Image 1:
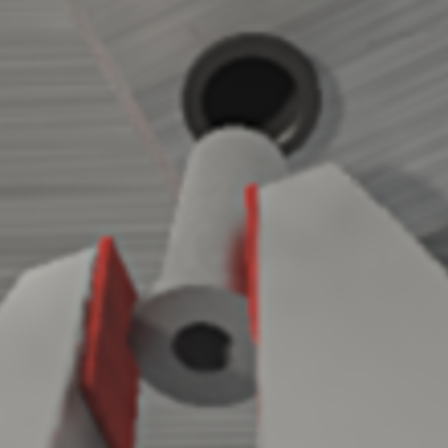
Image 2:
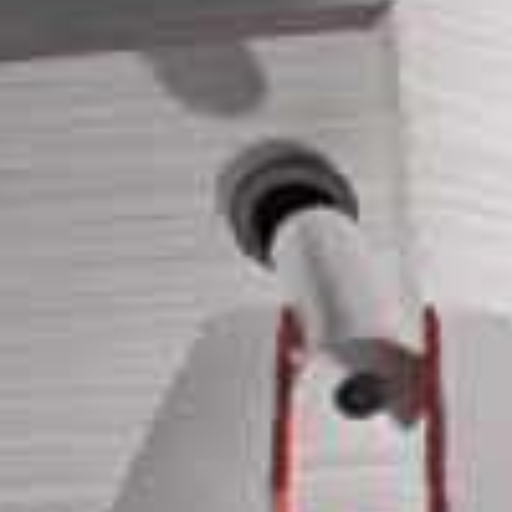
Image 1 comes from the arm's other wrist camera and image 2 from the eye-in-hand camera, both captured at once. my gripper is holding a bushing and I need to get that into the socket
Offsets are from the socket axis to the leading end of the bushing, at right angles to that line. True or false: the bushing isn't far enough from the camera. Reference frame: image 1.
False
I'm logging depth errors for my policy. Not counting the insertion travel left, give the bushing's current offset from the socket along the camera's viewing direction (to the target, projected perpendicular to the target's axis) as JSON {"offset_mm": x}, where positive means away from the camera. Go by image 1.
{"offset_mm": 2.7}
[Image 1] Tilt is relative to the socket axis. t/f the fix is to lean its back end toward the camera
true
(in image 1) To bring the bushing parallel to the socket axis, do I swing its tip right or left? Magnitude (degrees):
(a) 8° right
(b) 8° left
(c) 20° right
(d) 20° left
b
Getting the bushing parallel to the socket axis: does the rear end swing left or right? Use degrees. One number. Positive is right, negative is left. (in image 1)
8
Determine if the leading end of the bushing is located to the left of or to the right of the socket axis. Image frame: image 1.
left
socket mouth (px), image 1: (251, 103)
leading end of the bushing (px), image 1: (237, 170)
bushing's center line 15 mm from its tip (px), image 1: (218, 269)
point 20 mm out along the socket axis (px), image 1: (260, 202)
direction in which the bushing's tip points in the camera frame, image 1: [0.12, -0.52, 0.85]
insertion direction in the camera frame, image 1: [-0.01, -0.42, 0.91]
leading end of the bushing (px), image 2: (317, 248)
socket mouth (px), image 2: (294, 220)
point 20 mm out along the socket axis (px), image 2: (288, 339)
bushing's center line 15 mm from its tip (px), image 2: (342, 332)
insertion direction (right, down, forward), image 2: [0.00, -0.62, 0.78]
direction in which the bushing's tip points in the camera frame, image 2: [-0.17, -0.57, 0.81]
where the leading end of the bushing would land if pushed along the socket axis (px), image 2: (319, 202)
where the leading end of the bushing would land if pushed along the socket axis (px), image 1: (234, 132)
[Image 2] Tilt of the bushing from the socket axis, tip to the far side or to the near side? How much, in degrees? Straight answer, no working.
far side, 4°
